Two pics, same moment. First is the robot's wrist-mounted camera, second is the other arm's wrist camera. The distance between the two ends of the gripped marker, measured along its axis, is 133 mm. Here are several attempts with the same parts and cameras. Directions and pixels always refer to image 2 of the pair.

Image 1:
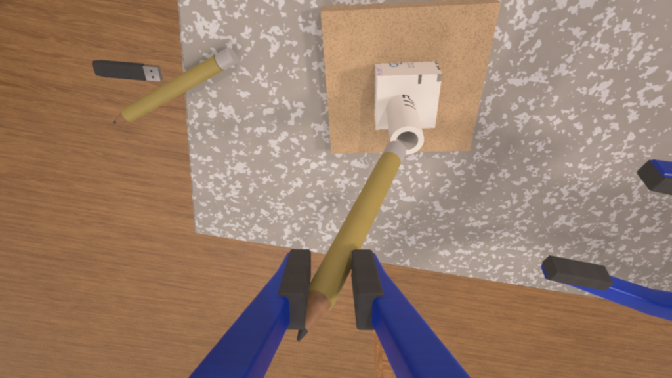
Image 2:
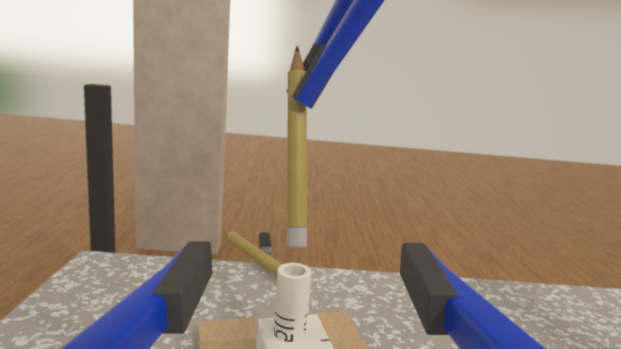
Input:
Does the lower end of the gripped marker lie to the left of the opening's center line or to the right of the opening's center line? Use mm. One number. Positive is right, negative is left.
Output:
0.1
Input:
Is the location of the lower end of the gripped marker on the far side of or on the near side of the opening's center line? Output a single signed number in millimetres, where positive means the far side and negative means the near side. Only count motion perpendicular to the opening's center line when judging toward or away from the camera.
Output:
8.3
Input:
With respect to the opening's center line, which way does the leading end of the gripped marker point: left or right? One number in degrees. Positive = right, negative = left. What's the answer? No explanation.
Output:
5
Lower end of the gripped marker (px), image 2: (297, 247)

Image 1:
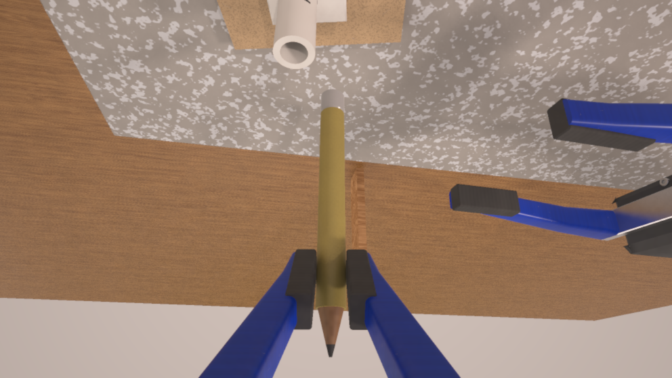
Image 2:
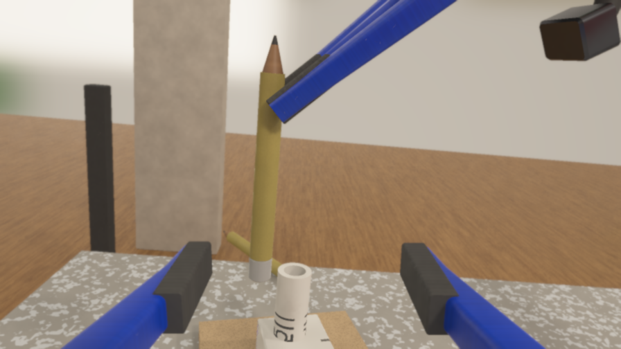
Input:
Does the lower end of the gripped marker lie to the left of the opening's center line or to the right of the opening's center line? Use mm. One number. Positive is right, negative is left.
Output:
-20.9
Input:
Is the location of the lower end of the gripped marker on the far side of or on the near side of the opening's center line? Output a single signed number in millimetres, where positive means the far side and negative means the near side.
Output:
-23.3
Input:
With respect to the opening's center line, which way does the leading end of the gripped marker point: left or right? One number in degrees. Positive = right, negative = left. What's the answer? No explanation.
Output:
0
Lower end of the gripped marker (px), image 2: (259, 277)

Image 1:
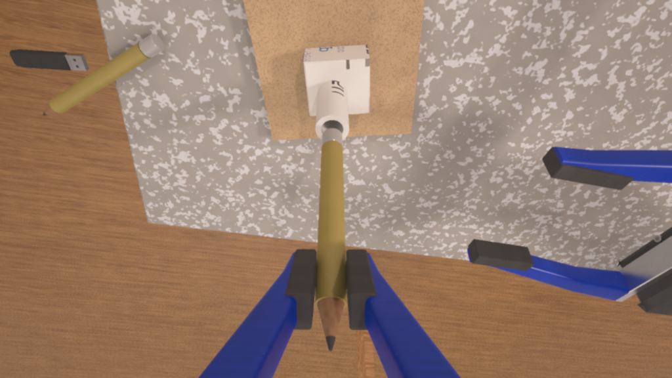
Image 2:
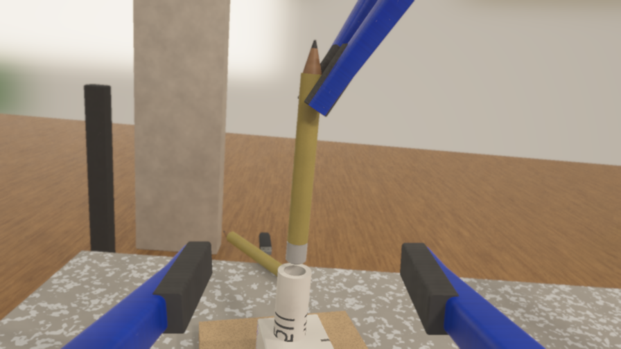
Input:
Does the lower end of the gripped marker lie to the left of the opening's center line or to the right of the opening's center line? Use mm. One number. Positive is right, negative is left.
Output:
0.0
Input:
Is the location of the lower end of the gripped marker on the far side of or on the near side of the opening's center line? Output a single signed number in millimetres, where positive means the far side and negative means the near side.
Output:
0.0
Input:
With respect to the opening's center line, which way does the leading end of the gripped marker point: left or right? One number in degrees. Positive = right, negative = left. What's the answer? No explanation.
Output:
0
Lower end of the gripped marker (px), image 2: (295, 260)

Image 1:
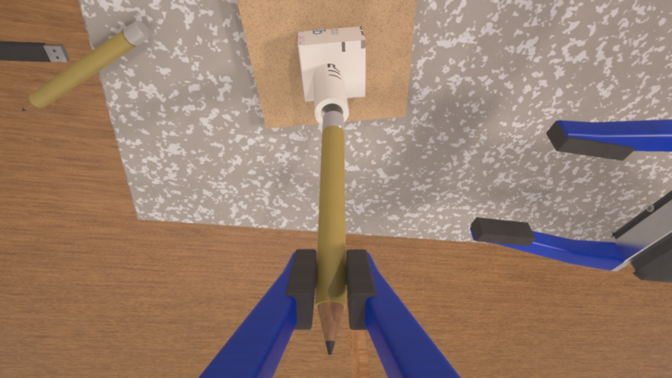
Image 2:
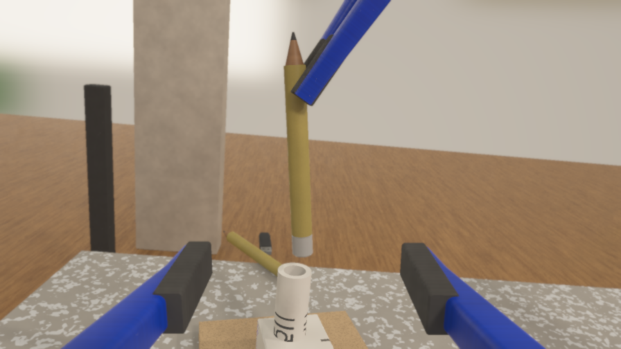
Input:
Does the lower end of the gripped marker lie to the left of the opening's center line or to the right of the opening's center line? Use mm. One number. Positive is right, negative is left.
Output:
4.0
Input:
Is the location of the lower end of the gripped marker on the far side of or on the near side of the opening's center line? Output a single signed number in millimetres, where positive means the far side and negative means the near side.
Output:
0.7
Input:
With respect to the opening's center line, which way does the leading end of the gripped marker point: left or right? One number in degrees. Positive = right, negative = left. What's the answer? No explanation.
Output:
7
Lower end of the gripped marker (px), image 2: (302, 254)

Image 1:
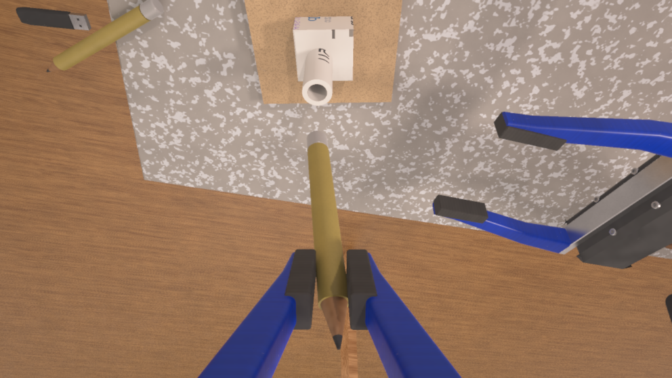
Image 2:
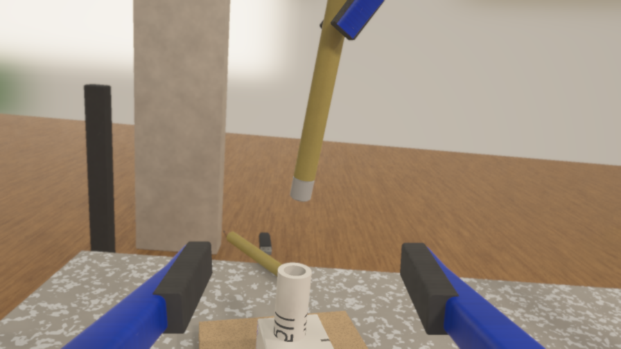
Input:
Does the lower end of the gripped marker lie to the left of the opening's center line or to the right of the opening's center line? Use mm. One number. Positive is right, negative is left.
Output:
-0.7
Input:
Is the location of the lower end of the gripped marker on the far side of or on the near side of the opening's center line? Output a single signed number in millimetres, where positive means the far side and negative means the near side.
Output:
-1.6
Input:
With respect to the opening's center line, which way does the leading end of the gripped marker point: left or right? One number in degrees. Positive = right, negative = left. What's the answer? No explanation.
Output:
-6
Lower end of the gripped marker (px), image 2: (299, 197)

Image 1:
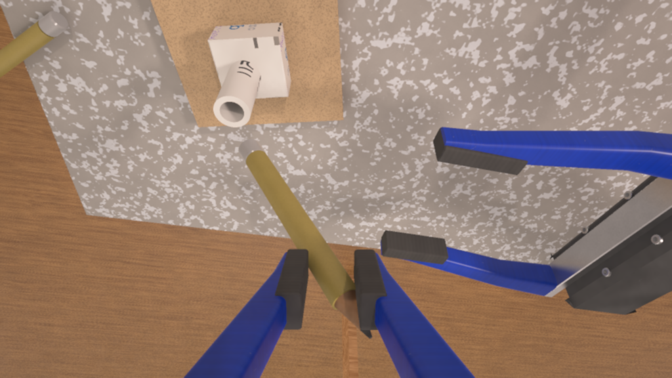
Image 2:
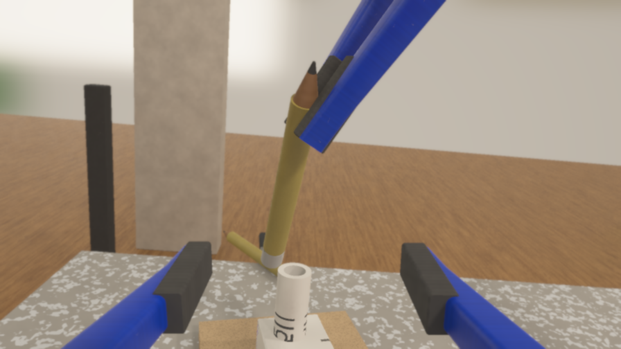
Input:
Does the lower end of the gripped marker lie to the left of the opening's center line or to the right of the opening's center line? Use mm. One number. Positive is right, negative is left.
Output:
-14.9
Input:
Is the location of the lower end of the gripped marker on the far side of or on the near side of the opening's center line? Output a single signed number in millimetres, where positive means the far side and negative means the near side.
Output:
-12.0
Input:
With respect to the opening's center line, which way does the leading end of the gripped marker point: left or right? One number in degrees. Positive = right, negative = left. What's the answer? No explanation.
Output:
-6
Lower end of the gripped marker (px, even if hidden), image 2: (271, 260)
